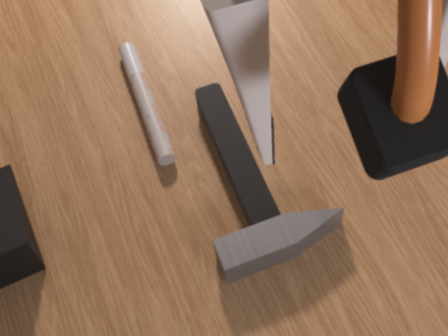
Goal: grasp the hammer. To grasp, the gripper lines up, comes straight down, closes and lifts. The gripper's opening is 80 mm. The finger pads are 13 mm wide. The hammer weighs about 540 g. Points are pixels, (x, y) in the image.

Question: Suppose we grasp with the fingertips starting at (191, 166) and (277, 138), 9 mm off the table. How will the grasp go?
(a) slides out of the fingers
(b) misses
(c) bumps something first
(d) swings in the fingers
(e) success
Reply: d
